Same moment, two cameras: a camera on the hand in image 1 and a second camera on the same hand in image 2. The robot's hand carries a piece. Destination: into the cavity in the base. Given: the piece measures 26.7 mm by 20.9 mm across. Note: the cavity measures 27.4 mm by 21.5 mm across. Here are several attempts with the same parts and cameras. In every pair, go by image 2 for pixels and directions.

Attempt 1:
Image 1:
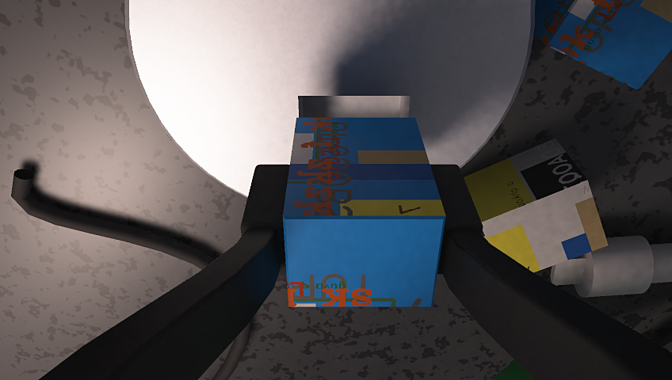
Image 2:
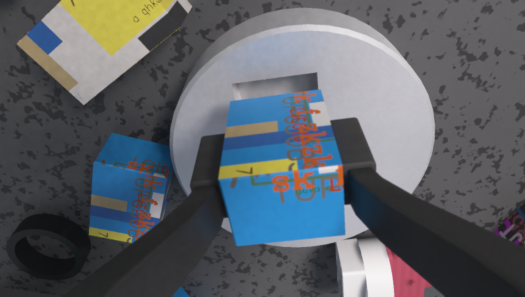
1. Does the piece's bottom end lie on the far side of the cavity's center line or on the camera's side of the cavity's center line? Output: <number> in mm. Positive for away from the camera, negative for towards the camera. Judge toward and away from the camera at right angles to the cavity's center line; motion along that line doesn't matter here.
0
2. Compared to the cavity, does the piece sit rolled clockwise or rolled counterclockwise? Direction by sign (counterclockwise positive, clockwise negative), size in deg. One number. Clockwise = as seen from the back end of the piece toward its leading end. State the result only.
0.0
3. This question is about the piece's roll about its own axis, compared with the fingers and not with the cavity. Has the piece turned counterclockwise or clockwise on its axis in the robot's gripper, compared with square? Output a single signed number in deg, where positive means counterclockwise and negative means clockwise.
0.0
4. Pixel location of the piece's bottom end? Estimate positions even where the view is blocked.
(279,125)
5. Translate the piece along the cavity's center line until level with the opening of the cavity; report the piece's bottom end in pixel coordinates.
(278,108)

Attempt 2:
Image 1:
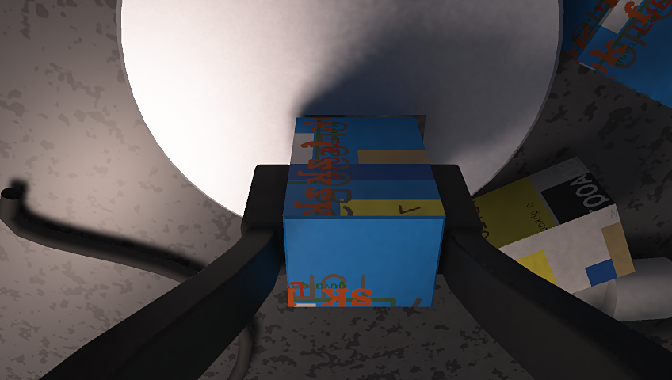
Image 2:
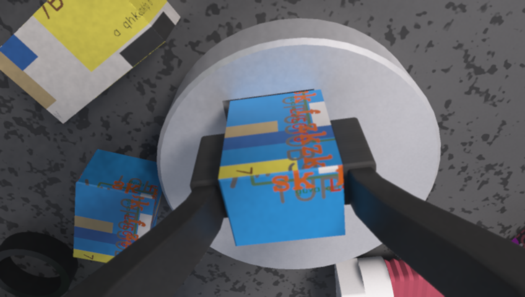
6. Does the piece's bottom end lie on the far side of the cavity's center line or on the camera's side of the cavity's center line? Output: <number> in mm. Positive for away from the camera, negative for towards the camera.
0
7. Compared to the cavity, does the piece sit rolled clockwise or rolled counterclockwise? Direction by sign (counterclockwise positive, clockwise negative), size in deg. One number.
0.0
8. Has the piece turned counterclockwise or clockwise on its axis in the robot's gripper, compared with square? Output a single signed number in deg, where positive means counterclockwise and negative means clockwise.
0.0
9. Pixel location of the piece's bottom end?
(279,125)
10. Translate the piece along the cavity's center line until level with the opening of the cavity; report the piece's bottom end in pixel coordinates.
(279,124)

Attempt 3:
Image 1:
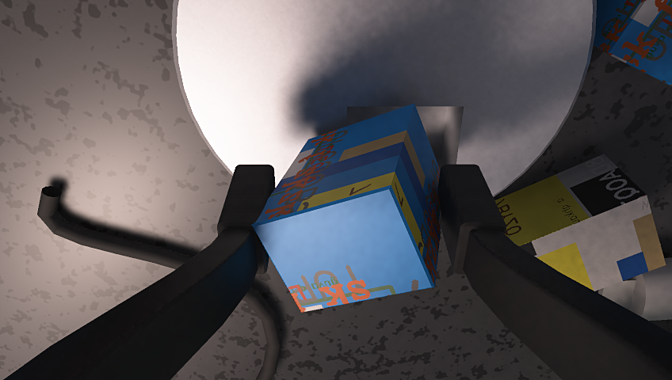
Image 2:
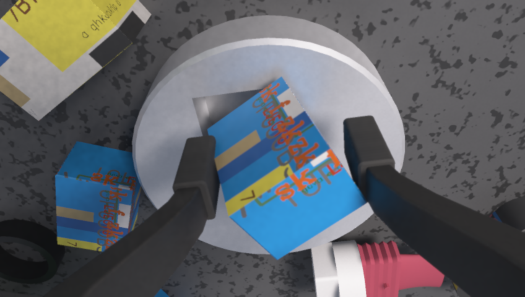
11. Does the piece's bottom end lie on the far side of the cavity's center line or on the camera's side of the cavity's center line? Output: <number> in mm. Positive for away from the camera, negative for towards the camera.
-2
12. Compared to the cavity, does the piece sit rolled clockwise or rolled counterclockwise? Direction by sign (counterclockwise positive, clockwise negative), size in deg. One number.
24.5
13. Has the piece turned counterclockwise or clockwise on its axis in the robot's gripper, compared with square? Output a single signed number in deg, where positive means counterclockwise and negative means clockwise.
24.6
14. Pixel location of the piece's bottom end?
(262,125)
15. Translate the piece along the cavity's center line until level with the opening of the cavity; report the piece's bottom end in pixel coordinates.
(262,117)
